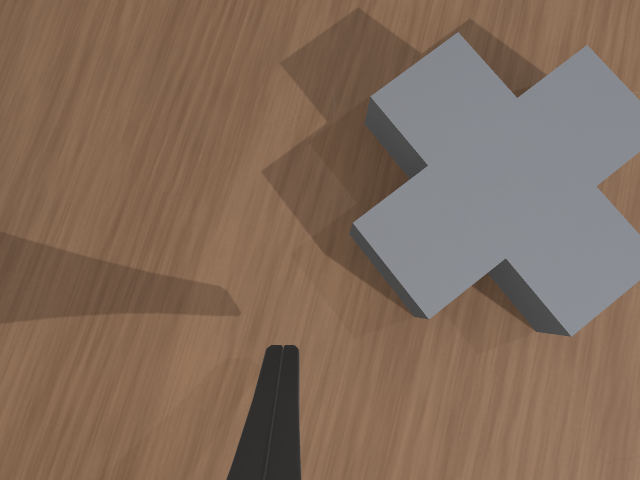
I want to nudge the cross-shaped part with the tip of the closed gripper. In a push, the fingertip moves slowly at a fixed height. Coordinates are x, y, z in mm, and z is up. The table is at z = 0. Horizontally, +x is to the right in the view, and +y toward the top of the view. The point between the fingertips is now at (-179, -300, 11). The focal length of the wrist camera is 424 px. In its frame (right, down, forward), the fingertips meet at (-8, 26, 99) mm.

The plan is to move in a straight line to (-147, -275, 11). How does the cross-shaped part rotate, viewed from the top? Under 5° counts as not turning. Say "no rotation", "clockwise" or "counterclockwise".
no rotation

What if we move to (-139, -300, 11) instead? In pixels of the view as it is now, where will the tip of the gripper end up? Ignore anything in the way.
(456, 352)

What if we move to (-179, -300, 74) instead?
(208, 436)

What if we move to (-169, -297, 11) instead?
(326, 337)

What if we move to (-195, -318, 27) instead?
(193, 454)

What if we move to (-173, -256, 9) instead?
(311, 173)
